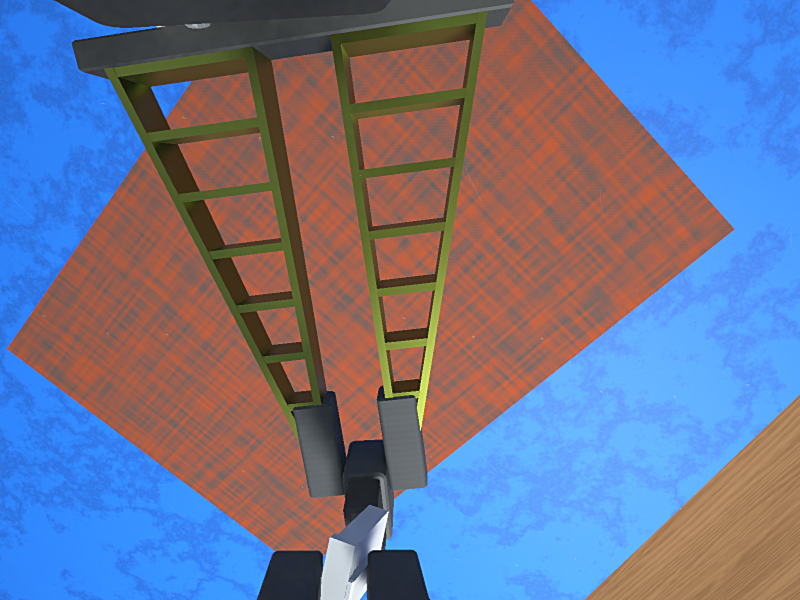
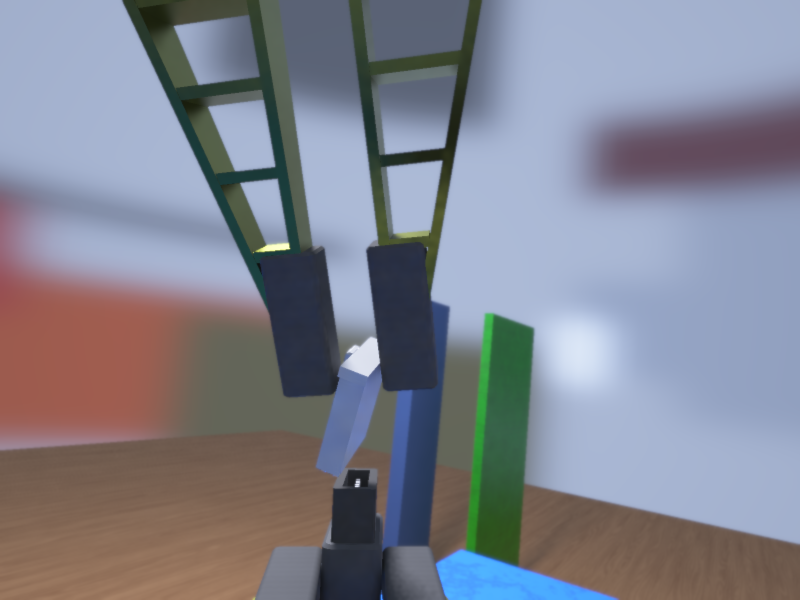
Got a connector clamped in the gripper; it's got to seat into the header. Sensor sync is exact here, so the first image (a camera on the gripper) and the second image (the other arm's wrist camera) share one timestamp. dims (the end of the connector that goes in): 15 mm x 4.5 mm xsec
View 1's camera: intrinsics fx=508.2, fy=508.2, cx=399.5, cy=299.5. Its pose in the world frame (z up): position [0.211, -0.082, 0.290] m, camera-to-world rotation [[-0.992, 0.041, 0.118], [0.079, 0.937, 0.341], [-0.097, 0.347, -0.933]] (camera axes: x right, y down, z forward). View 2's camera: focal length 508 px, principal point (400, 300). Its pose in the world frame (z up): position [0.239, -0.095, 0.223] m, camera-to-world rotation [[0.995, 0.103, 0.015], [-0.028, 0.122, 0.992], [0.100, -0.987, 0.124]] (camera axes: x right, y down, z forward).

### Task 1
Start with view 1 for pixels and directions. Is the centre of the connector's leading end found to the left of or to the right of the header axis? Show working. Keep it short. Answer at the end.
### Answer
Leading end at (372, 541), header at (364, 539)
Gap along the axis ≈ 5.7 mm
Pushed straight in, it lands at (374, 521)
Its miss has a component of 8.3 px to the right
Scale that way ≈ 4.31 px/mm
Offset = 8.3 / 4.31 = 1.9 mm
=> Right
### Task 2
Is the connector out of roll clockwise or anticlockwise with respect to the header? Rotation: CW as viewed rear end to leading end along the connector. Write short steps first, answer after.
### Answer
Across its leading end, its midline runs from (363, 537) to (382, 544)
Matched to the header, that would run from (363, 539) to (382, 542)
So it's rolled about 13° clockwise
=> Clockwise
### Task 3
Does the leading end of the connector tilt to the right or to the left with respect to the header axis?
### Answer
Right
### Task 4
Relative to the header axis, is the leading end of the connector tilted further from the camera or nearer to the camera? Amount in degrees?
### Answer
22° further
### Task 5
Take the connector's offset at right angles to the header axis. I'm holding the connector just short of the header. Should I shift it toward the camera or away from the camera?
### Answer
I should shift it away from the camera.
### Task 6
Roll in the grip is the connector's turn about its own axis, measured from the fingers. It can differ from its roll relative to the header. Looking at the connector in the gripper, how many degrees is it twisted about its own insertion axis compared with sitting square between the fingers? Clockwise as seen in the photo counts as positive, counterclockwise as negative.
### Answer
10°
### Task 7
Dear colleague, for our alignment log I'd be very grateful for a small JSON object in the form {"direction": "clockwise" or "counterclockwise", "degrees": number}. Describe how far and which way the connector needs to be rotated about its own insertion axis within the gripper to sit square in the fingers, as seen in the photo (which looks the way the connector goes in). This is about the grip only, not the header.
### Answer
{"direction": "counterclockwise", "degrees": 10}
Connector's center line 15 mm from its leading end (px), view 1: (346, 571)
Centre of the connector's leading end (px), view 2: (341, 452)
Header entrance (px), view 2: (357, 477)
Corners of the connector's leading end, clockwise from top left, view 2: (344, 429), (364, 438), (338, 478), (315, 468)
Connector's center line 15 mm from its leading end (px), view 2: (361, 384)
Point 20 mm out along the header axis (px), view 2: (361, 376)
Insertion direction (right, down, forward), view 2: [-0.03, 0.99, -0.13]
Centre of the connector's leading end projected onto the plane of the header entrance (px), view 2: (340, 483)
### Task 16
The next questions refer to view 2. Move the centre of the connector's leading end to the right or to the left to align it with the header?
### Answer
Right
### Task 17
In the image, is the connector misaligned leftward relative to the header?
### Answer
Yes
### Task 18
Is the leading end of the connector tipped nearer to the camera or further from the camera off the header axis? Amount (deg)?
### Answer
26° further
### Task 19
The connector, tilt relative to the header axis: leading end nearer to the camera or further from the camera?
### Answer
Further
